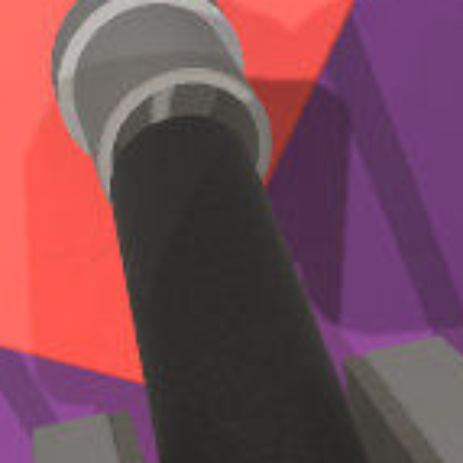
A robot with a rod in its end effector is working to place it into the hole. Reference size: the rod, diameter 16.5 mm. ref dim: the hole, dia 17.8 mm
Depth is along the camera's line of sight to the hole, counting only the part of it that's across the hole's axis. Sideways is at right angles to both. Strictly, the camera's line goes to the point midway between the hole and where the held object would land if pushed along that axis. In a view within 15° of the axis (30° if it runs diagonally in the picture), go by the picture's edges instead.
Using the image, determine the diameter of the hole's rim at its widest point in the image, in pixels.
154 px
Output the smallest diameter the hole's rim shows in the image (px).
136 px
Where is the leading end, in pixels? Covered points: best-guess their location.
(181, 181)
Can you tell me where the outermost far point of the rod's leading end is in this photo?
(205, 232)
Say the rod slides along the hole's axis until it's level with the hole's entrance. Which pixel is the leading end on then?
(167, 150)
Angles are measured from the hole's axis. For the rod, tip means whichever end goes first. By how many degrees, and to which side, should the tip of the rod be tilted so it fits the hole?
4° to the left
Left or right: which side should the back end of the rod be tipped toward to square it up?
Right
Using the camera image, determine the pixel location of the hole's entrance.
(185, 156)
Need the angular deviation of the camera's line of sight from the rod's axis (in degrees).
25°
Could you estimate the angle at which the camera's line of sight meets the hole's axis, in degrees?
25°
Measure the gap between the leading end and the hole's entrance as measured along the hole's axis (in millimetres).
9.1 mm
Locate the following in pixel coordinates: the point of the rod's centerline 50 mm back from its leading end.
(249, 423)
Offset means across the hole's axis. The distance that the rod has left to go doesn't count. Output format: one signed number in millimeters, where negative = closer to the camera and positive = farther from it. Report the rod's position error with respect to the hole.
-1.7
